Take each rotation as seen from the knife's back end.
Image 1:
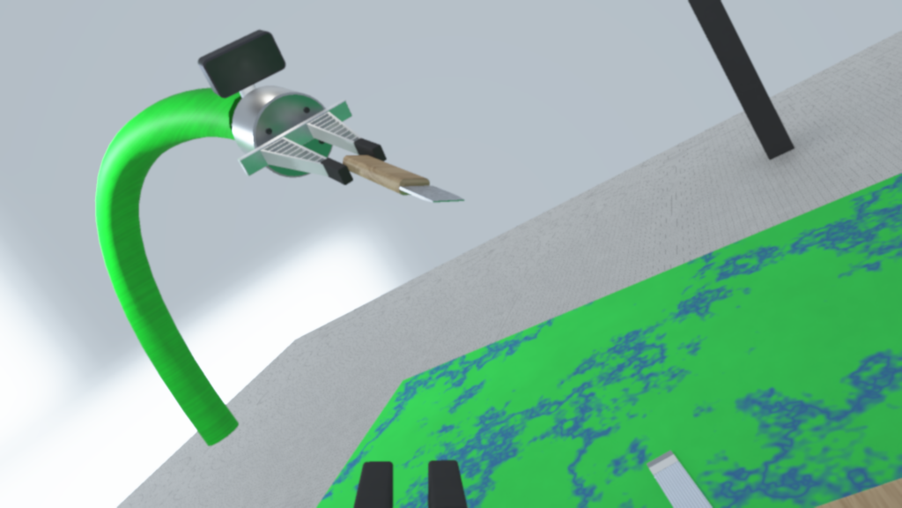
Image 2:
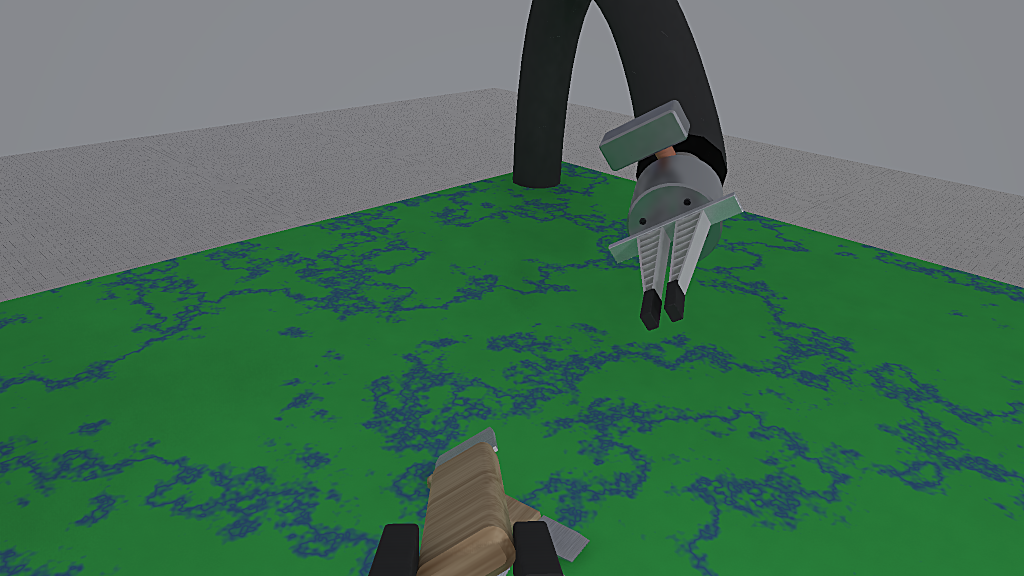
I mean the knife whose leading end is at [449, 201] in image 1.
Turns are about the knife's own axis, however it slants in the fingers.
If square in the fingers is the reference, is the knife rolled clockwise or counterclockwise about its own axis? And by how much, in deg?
counterclockwise, 30°
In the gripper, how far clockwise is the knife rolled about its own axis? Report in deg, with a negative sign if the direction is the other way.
-30
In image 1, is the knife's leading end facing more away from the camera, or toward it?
toward
